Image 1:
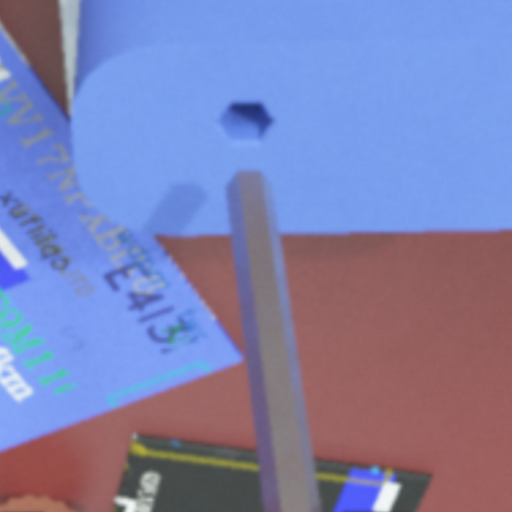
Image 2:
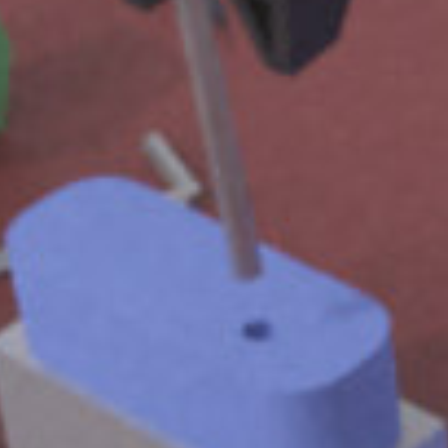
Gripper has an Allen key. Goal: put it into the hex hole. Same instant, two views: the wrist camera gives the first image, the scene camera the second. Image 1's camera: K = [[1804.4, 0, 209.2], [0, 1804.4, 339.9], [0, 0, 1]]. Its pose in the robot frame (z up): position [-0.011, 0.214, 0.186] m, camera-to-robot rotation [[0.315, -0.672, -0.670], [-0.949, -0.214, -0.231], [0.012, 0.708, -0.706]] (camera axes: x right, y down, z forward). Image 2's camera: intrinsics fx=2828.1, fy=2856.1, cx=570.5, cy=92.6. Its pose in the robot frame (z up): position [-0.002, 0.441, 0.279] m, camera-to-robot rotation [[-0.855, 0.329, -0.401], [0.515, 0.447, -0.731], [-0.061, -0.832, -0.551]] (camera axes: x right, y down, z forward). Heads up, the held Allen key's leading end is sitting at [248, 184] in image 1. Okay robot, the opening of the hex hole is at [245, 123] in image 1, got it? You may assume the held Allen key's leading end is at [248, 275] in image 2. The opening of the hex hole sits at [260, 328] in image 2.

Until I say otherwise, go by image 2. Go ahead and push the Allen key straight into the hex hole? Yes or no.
No. Swing the Allen key's tail end 2.5 degrees right and 2.4 degrees toward the camera, pivoting on its leading end. Then guide it straight in.
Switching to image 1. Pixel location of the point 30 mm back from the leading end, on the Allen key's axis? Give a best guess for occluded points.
[286, 465]
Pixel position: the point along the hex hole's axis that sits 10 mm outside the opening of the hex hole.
[248, 202]
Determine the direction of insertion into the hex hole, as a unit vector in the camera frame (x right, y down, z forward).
[-0.01, -0.71, 0.71]
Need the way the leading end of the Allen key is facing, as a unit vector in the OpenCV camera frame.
[-0.07, -0.70, 0.71]
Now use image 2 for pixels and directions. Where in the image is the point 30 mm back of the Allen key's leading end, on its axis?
[204, 61]
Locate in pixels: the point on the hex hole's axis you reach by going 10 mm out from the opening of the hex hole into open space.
[250, 262]
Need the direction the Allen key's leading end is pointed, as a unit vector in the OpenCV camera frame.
[0.11, 0.85, 0.52]
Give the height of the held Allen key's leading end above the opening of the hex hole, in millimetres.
8.5 mm
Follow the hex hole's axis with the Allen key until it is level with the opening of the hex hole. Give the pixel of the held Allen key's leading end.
[257, 331]
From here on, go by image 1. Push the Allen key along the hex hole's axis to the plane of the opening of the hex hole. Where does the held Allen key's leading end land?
[245, 118]
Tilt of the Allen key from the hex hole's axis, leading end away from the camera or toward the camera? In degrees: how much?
away, 0.3 degrees
